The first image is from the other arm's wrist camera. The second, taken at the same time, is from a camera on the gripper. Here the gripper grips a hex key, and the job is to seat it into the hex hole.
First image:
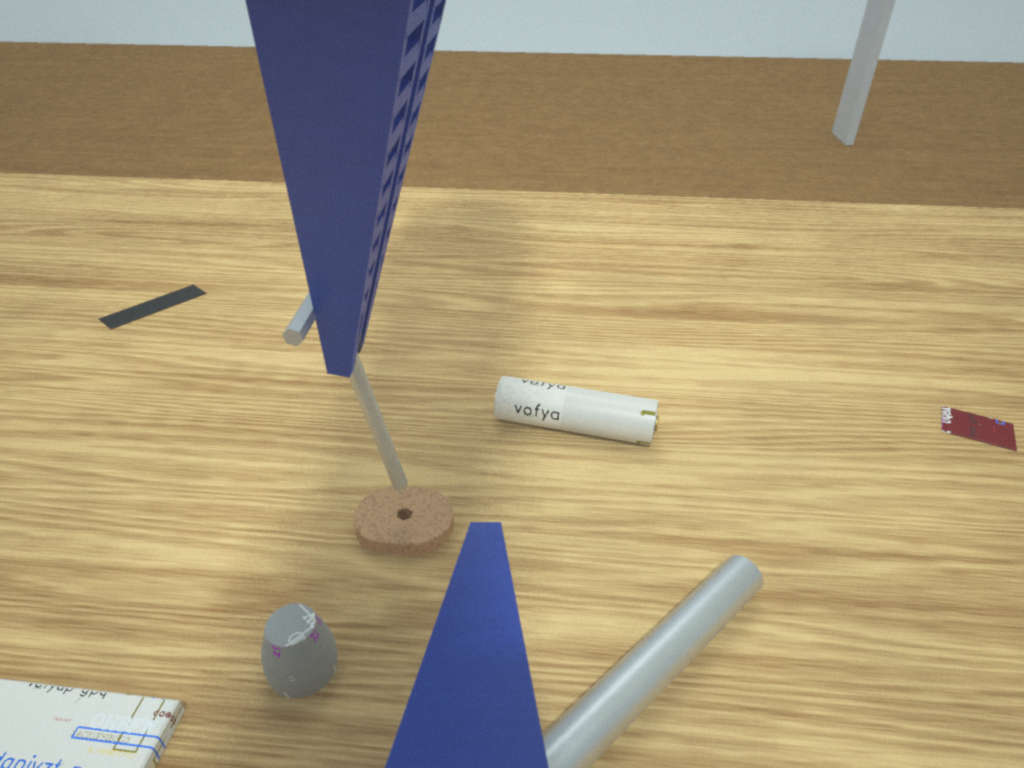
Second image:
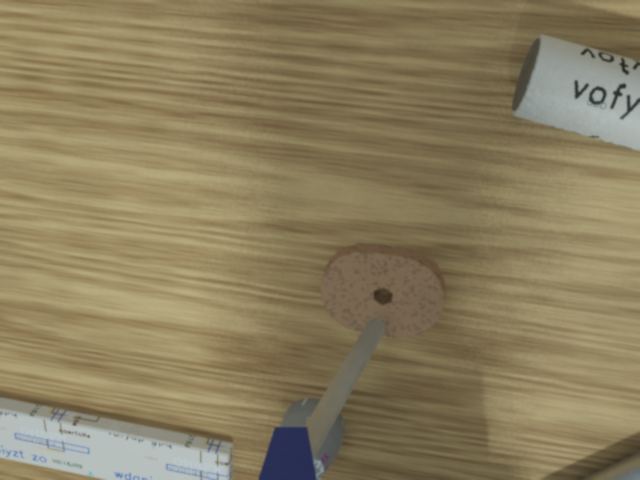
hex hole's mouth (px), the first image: [404, 513]
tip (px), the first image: [401, 486]
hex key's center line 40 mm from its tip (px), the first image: [363, 390]
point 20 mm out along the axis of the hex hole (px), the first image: [399, 471]
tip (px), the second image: [377, 325]
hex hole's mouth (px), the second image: [382, 297]
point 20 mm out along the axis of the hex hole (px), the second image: [374, 340]
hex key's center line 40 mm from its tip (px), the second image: [319, 423]
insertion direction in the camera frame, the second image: [0.19, -0.48, 0.86]
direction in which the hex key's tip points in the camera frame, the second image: [0.38, -0.45, 0.81]
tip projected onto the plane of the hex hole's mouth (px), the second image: [382, 297]
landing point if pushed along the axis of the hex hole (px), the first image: [404, 513]

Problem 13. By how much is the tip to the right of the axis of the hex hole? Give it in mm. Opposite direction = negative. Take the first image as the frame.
0.0

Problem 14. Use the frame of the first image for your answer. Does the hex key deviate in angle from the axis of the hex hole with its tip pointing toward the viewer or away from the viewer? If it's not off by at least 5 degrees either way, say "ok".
ok

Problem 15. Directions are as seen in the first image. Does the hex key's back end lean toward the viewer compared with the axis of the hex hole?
no

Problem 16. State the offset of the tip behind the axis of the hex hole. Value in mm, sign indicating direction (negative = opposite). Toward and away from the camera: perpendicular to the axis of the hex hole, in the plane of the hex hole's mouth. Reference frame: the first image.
0.0

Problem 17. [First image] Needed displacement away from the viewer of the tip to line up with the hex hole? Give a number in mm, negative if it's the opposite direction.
0.0
